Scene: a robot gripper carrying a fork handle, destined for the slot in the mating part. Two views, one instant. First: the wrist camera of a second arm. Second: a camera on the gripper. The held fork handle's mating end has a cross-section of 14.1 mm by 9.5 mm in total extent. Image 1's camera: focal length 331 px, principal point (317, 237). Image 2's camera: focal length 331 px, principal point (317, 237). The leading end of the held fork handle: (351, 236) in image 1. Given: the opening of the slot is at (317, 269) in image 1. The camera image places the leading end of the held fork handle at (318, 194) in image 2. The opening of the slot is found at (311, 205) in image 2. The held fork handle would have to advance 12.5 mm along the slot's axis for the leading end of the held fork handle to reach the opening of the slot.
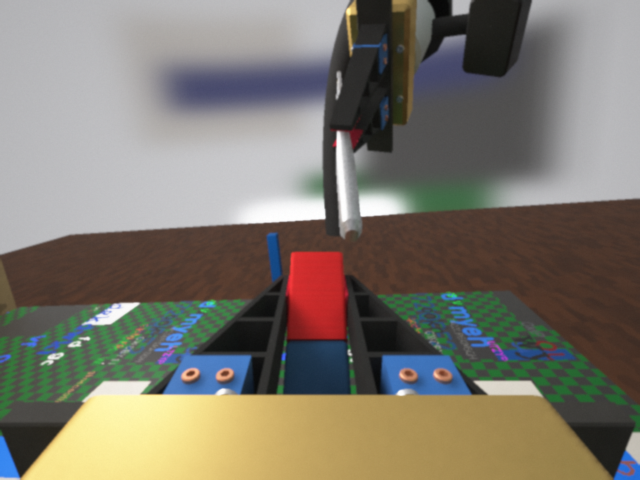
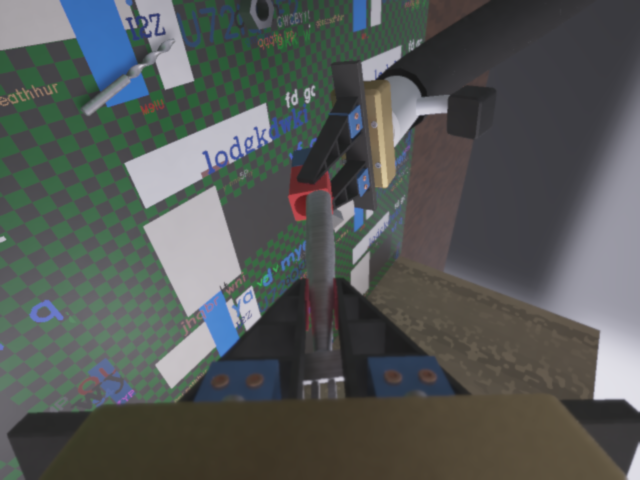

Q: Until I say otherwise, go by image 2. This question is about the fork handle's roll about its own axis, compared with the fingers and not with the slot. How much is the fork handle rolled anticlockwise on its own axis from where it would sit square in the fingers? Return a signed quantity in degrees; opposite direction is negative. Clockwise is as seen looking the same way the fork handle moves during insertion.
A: 10

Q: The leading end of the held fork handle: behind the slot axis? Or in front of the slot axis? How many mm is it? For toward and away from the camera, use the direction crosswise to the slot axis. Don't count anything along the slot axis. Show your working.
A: Image 2: leading end at (318, 194), slot at (311, 205)
Image 1: leading end at (351, 236), slot at (317, 269)
Let g be the gap along the axis, d the offset away from image 2's camera, and s the offset to the right in image 2
s ≈ 4.5 mm
In image 2 it looks -6.3 mm out along the axis: 0.57 g + 0.82 d - 0.02 s = -6.3
In image 1 it looks 14.6 mm out along the axis: 0.83 g - 0.11 d + 0.55 s = 14.6
Solving: g = 12.5 mm, d = -16.2 mm
Final answer: in front, 16.2 mm

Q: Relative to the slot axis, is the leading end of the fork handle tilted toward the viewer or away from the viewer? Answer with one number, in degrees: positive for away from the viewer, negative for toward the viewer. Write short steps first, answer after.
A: If it were straight, the fork handle would be seen about 33° from end-on
It's seen about 33° from end-on
Its tail end leans 33 - 33 = 0°
Final answer: 0

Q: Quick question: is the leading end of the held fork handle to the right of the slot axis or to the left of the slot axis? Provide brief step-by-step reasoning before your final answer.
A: Leading end at (318, 194), slot at (311, 205)
Gap along the axis ≈ 12.5 mm
Pushed straight in, it lands at (318, 183)
Its miss has a component of 7.2 px to the right
Scale that way ≈ 1.6 px/mm
Offset = 7.2 / 1.6 = 4.5 mm
Final answer: right

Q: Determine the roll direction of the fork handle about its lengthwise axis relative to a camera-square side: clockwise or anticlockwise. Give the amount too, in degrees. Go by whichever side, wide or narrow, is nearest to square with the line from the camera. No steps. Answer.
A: anticlockwise, 10°
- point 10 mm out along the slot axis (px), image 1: (317, 251)
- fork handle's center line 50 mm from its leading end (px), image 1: (345, 164)
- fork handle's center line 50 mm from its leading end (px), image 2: (320, 253)
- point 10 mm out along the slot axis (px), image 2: (311, 214)
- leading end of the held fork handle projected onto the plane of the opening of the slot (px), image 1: (353, 259)
